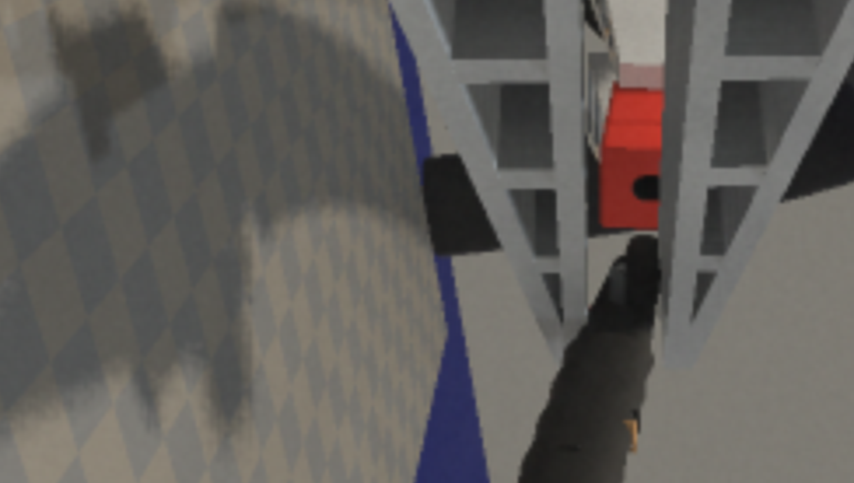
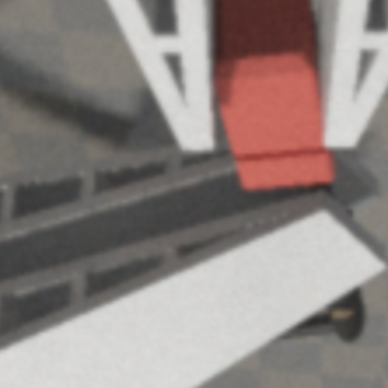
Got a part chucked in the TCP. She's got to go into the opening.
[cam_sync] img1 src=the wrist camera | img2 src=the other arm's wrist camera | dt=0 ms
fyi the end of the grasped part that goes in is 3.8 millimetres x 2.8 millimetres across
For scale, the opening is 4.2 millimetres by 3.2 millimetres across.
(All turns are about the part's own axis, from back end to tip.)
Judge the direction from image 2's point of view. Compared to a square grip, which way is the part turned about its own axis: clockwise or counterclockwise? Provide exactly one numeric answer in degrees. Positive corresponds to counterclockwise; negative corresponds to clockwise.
-2
